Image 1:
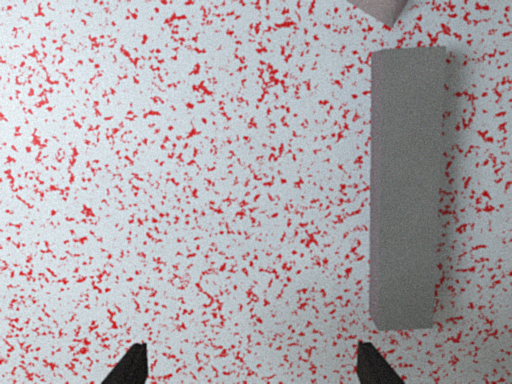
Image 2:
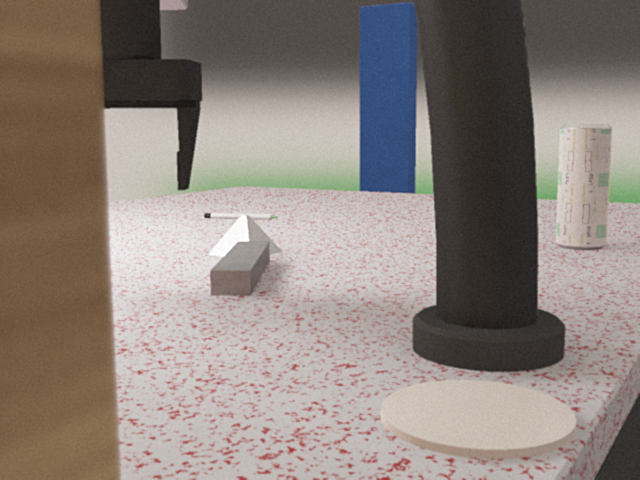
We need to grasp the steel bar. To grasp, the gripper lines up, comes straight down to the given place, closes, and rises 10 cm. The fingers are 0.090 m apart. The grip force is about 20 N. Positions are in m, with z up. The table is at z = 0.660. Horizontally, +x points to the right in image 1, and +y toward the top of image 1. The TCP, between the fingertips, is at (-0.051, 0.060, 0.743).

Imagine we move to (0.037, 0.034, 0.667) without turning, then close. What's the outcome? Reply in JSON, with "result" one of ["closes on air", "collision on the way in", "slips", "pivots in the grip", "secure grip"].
{"result": "pivots in the grip"}

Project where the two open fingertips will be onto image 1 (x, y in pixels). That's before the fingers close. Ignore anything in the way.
(321, 320) and (466, 319)
